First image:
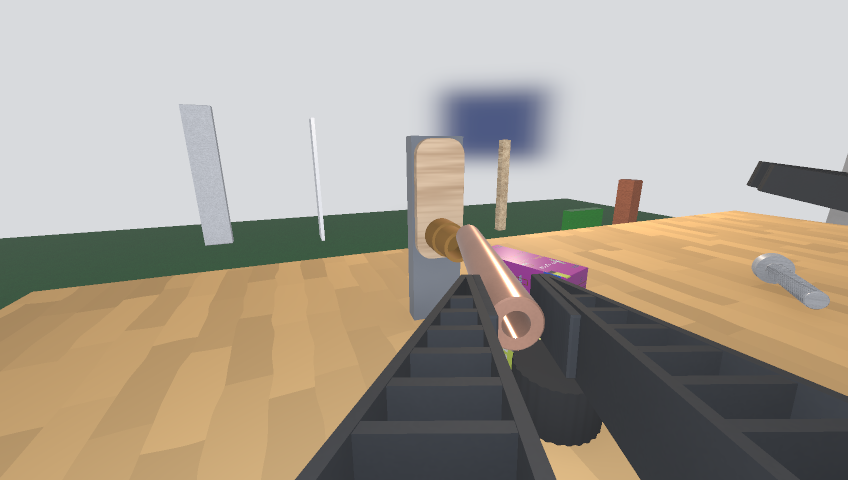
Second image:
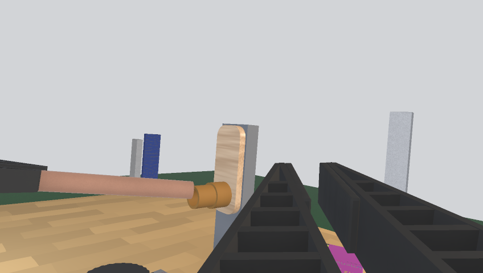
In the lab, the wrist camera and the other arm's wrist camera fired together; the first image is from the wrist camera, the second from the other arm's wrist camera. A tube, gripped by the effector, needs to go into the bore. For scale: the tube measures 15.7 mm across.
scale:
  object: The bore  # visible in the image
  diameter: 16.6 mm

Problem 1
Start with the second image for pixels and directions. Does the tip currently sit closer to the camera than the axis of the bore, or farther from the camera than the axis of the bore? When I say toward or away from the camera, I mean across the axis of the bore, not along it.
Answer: Closer

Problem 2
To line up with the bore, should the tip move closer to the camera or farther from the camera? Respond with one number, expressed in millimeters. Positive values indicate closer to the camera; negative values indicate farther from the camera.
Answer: -6

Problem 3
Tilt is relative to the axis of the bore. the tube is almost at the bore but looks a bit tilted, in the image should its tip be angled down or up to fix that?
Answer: its tip should be angled up.

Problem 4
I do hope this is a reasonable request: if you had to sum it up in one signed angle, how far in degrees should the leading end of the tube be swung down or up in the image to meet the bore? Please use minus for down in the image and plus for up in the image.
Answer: +9°

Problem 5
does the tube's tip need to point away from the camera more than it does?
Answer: yes

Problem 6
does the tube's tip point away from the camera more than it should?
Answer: no

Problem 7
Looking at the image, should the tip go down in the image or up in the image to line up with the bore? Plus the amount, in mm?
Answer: 7 mm down

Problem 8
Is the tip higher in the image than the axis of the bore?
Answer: Yes
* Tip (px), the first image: [468, 236]
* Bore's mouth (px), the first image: [459, 247]
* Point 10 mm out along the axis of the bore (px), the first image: [465, 251]
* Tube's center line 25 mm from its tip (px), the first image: [472, 244]
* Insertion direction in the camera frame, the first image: [-0.31, -0.26, 0.91]
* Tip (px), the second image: [191, 190]
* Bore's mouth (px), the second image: [192, 197]
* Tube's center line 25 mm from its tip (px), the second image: [163, 188]
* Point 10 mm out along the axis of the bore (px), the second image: [183, 198]
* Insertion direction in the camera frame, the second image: [0.74, 0.05, 0.67]
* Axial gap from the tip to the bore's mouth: 5 mm
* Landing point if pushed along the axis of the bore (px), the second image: [195, 189]
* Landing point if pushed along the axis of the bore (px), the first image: [465, 235]
